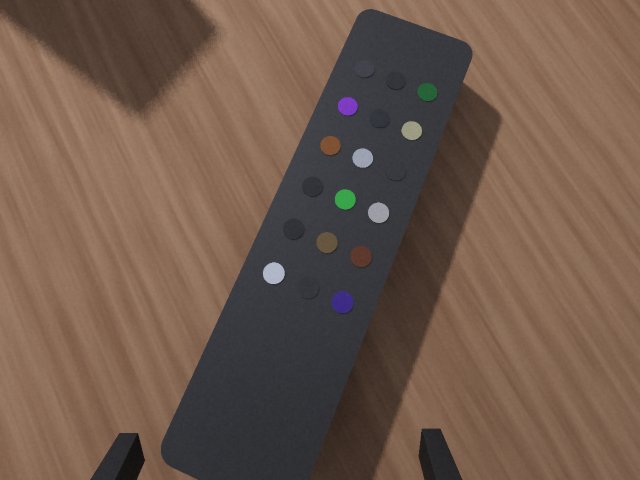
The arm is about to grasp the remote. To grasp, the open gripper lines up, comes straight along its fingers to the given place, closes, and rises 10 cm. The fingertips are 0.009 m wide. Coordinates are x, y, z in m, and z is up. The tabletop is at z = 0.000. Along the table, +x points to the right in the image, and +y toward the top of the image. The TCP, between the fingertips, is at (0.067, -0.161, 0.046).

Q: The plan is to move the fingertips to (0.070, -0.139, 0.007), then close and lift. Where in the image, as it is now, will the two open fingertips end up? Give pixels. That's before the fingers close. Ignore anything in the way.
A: (206, 345) and (400, 342)

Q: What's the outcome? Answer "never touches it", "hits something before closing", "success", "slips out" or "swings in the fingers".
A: hits something before closing
